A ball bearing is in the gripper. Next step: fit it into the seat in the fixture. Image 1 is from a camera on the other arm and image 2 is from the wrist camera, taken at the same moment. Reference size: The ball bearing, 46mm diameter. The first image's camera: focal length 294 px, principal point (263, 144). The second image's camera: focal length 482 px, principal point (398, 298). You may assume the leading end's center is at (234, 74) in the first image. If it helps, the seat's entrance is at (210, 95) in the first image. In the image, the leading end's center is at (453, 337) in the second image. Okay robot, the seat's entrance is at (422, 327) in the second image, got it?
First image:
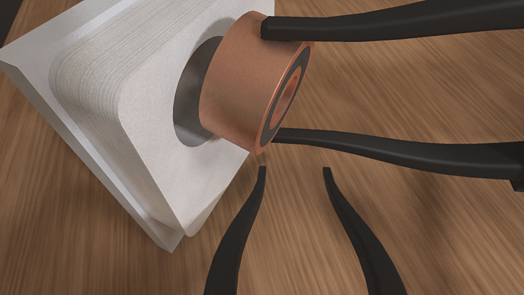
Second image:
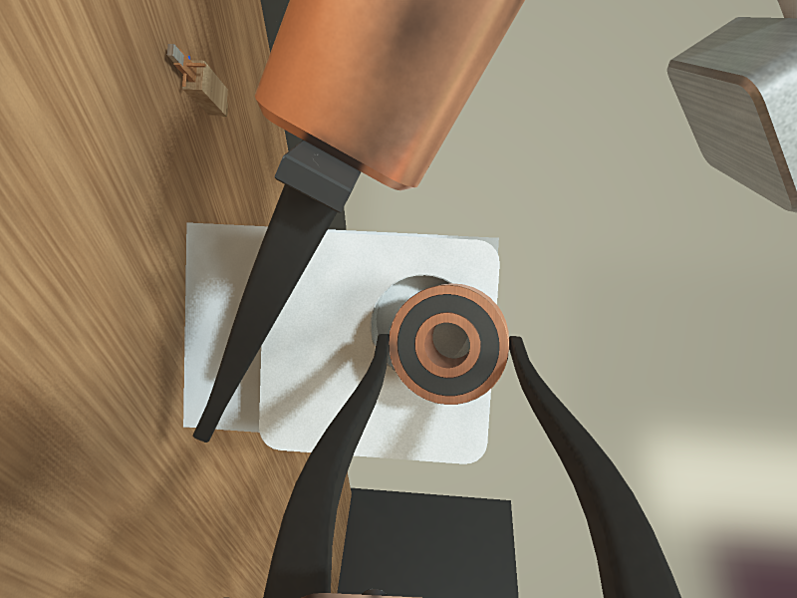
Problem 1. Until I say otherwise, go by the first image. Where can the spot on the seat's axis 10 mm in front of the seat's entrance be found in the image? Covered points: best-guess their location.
(231, 102)

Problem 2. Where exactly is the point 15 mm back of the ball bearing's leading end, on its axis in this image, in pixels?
(270, 91)

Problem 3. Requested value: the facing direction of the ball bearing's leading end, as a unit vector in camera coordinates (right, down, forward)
[-0.88, -0.45, 0.16]

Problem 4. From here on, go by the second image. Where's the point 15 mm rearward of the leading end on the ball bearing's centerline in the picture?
(449, 342)

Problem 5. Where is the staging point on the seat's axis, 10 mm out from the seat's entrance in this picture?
(422, 330)

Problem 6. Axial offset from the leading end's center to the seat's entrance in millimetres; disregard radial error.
11 mm

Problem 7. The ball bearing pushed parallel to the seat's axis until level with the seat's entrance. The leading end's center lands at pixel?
(451, 333)

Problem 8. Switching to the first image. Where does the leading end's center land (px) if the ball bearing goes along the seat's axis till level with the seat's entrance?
(208, 65)

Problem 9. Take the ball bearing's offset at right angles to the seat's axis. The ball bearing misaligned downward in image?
No

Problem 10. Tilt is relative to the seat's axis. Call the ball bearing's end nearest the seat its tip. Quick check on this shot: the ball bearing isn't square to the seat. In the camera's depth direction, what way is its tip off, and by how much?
Toward the camera, 6.3°

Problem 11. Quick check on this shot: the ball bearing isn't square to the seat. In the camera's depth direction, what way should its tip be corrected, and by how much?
Away from the camera, 6.3°

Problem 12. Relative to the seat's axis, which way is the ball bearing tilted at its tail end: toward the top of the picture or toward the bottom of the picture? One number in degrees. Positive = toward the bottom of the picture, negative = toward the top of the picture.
6.8

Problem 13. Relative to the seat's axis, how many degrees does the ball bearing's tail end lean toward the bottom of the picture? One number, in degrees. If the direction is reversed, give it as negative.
6.8

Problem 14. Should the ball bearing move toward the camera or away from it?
away

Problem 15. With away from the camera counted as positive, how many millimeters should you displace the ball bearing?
8 mm

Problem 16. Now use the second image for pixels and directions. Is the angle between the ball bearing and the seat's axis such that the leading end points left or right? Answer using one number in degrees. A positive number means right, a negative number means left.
9.2

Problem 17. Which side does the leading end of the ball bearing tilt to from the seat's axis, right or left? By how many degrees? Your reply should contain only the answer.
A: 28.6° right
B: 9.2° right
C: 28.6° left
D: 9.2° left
B

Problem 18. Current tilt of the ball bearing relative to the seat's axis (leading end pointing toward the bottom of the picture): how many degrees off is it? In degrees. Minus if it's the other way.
1.2
